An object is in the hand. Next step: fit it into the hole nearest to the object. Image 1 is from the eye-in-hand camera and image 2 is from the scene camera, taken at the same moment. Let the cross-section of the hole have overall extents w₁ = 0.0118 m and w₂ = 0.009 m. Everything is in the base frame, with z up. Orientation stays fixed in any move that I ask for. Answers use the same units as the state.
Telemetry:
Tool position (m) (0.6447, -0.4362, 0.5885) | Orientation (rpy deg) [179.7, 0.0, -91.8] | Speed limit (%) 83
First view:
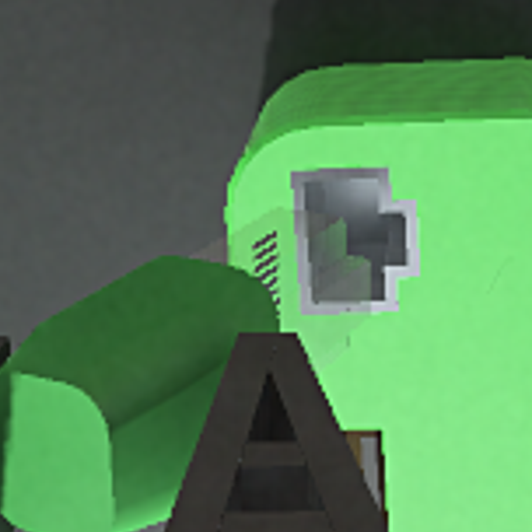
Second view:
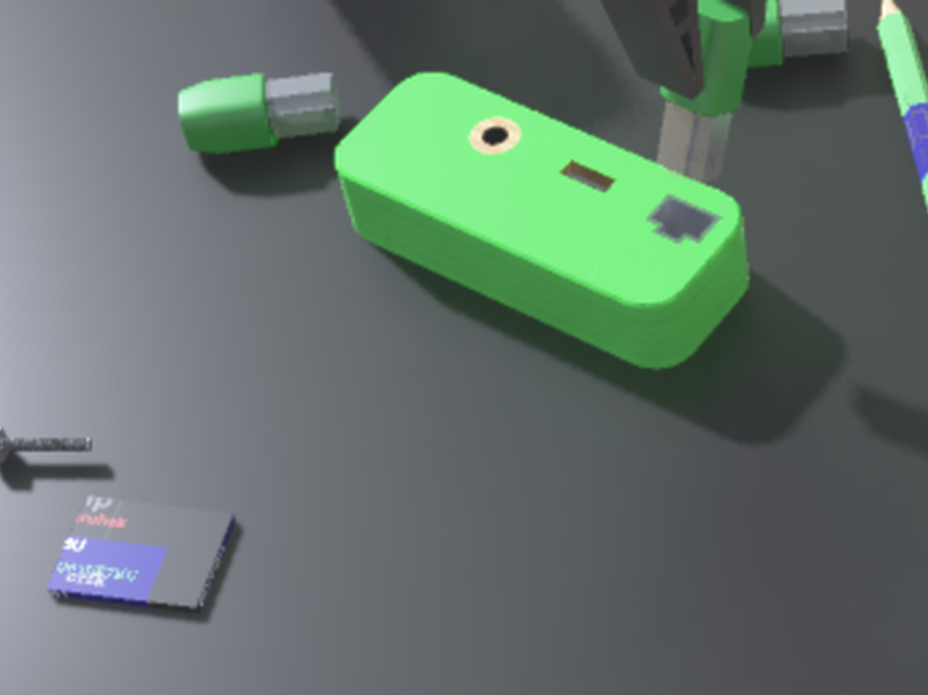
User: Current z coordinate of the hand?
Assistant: 0.5885 m
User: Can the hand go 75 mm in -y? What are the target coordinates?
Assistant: (0.6447, -0.5112, 0.5885)
